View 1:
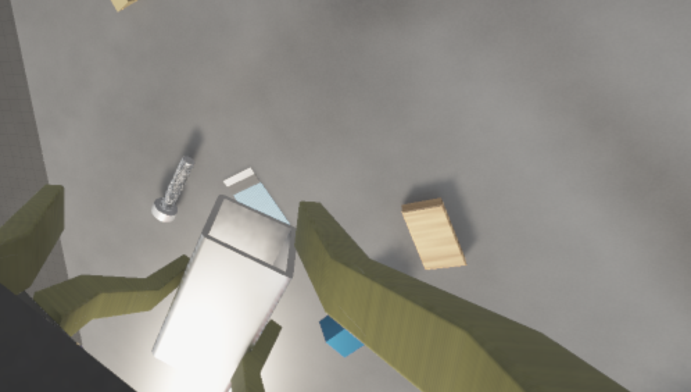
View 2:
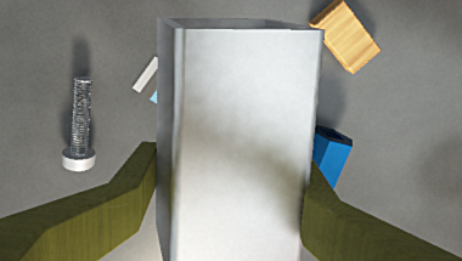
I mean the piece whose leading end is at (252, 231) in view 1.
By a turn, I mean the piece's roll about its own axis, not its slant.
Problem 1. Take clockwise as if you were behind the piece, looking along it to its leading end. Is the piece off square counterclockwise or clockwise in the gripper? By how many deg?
clockwise, 17°
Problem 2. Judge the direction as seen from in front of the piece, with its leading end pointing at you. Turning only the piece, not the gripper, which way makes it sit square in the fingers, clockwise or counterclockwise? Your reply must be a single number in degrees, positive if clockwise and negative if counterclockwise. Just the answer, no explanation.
17
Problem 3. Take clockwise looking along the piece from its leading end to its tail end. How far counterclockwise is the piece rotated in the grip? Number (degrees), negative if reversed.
17
